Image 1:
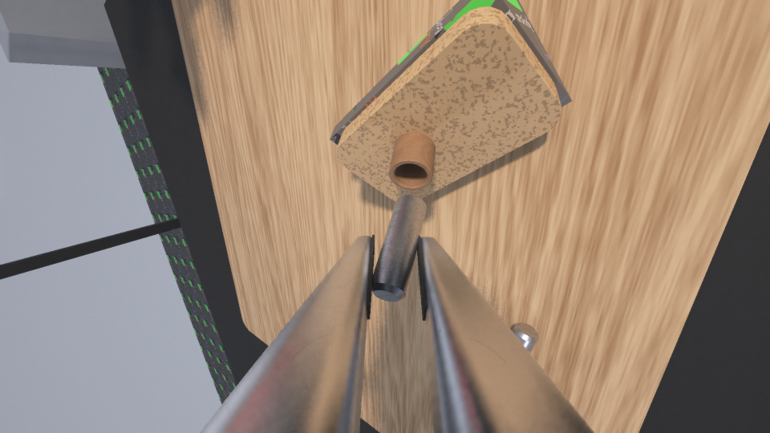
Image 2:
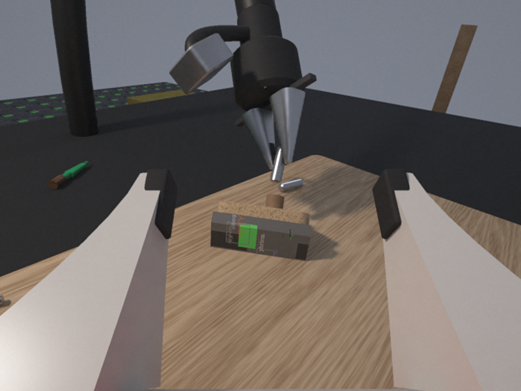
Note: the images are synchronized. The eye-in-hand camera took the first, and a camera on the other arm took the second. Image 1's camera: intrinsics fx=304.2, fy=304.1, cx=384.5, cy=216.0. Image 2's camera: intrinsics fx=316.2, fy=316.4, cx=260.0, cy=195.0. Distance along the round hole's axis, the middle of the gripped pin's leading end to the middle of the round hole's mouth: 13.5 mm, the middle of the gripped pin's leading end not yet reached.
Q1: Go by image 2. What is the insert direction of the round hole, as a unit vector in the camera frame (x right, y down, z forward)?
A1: [-0.15, 0.96, -0.23]
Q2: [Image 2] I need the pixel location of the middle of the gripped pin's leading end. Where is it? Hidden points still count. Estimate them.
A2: (275, 182)
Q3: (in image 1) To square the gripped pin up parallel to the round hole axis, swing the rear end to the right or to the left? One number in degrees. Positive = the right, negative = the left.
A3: 5.9
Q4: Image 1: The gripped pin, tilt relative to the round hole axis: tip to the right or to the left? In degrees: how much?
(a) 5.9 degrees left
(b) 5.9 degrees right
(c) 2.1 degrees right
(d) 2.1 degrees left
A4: b
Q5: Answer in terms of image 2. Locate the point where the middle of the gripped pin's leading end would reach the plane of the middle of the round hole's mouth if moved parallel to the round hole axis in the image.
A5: (273, 196)
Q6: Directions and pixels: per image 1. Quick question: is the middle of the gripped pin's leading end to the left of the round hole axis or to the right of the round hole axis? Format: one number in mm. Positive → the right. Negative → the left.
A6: 2
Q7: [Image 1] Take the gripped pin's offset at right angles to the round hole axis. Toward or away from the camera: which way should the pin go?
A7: Away from the camera
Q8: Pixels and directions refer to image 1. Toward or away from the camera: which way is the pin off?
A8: Toward the camera
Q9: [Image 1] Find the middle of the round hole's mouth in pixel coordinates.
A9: (410, 176)
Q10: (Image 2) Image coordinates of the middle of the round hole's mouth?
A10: (275, 196)
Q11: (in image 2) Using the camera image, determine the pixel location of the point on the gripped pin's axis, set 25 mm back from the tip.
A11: (280, 157)
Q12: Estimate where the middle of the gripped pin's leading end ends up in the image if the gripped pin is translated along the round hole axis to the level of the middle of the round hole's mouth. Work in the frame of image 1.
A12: (416, 174)
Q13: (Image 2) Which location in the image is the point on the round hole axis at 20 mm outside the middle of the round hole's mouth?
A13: (278, 176)
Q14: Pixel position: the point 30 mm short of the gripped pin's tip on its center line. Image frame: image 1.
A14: (390, 279)
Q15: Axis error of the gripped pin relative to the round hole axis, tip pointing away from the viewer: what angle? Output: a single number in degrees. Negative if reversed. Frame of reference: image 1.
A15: -0.9
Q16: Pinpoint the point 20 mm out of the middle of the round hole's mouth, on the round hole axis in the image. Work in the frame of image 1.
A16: (403, 218)
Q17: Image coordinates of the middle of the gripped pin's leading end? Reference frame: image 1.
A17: (412, 201)
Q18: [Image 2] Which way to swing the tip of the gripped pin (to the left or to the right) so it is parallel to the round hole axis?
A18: Right
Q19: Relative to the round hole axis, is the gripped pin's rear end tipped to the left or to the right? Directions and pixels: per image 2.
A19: Right
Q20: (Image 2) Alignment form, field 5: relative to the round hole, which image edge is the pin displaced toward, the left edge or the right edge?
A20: Left edge
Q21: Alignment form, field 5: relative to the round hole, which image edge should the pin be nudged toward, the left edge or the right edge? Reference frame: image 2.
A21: Right edge
